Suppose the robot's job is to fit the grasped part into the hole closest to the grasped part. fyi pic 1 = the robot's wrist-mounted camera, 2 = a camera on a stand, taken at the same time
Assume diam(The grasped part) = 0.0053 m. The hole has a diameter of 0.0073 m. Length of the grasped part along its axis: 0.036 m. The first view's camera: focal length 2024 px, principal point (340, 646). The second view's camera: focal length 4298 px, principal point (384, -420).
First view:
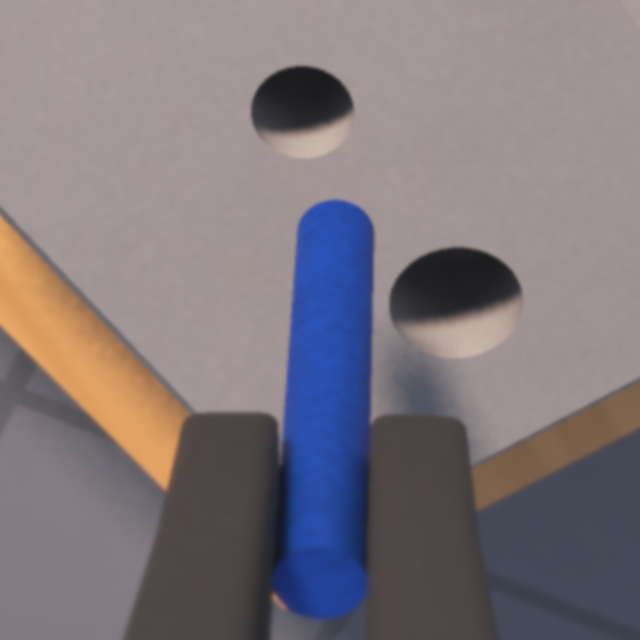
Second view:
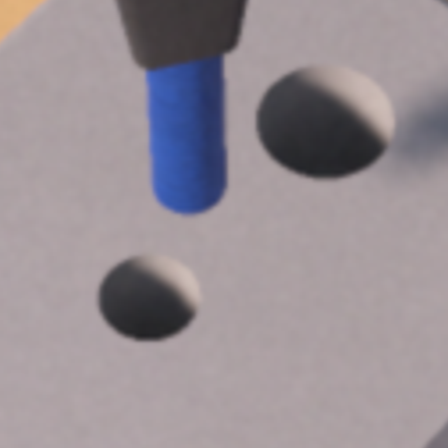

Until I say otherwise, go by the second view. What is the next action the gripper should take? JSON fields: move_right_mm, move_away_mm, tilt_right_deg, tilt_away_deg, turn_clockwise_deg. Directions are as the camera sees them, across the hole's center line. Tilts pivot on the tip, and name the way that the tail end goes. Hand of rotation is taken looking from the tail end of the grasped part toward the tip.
{"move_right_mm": -2.9, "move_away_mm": -3.2, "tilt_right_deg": 1, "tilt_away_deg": 1, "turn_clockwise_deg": 0}
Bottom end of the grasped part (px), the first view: (335, 233)
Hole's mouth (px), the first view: (302, 112)
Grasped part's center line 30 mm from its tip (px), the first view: (322, 516)
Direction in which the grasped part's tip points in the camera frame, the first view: [0.02, -0.69, 0.73]
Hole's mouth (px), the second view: (149, 297)
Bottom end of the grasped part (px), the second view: (189, 182)
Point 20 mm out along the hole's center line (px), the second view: (147, 136)
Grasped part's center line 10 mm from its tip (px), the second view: (186, 102)
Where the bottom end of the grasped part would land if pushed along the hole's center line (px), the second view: (189, 259)
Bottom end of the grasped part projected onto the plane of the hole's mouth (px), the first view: (336, 157)
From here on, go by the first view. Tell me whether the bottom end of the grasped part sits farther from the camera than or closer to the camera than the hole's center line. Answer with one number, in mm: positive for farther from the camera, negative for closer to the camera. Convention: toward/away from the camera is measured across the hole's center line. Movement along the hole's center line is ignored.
3.5
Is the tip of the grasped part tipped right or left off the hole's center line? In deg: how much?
Right, 1°
